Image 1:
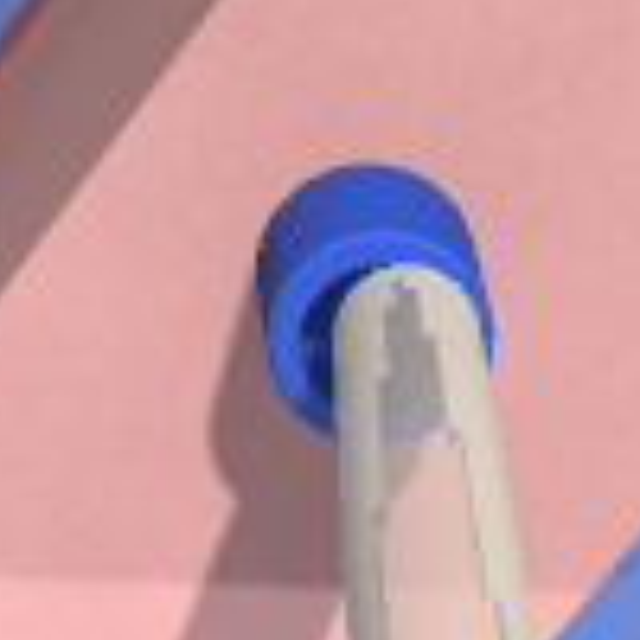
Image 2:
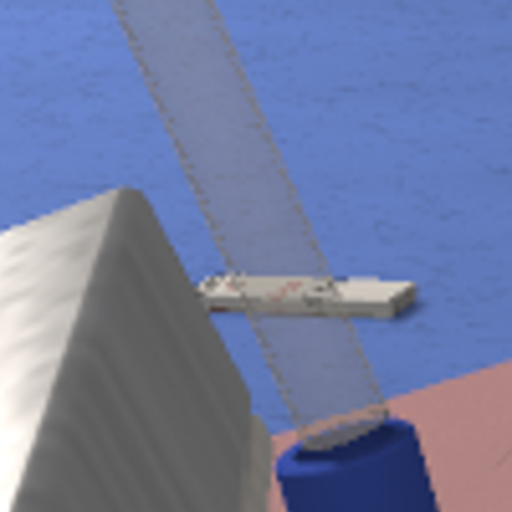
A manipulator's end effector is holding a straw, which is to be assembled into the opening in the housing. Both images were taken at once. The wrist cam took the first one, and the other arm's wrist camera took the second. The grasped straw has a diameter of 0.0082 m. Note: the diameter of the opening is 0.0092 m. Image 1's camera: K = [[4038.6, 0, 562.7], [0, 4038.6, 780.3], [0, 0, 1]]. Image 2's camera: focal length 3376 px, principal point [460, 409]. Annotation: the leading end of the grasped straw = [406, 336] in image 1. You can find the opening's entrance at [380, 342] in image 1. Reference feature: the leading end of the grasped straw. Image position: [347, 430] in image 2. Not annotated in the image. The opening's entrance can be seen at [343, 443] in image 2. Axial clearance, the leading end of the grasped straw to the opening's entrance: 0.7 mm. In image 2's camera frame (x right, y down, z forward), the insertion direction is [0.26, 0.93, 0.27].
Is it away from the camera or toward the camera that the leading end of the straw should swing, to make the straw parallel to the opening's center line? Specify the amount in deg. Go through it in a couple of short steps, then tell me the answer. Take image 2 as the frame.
If it were straight, the straw would be seen about 74° from end-on
It's seen about 78° from end-on
Its back end leans 78 - 74 = 4° away from the camera, so its leading end points toward the camera
Answer: Away, 4°

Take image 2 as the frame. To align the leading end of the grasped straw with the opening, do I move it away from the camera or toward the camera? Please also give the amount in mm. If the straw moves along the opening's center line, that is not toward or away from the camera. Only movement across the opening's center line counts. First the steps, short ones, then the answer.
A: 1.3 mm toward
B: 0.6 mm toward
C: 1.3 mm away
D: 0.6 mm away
Image 2: leading end at [347, 430], opening at [343, 443]
Image 1: leading end at [406, 336], opening at [380, 342]
Let g be the gap along the axis, d the offset away from image 2's camera, and s the offset to the right in image 2
s ≈ 0.7 mm
In image 2 it looks 1.0 mm out along the axis: 0.96 g + 0.27 d = 1.0
In image 1 it looks 1.5 mm across the axis (right is positive): 0.79 d + 0.62 s = 1.5
Solving: g = 0.7 mm, d = 1.3 mm
Answer: A
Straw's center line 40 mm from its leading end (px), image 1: [432, 563]
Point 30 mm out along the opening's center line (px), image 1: [426, 572]
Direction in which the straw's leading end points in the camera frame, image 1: [-0.07, -0.37, 0.93]
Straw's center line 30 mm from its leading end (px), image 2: [212, 117]
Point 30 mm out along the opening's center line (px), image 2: [248, 119]
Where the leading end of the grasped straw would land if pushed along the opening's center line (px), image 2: [349, 437]
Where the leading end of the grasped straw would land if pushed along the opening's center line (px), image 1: [405, 332]

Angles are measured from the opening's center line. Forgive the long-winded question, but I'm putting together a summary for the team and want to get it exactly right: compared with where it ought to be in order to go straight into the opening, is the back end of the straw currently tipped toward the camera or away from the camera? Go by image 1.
Toward

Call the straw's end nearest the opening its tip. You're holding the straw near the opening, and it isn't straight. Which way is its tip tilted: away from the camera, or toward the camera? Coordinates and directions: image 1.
away
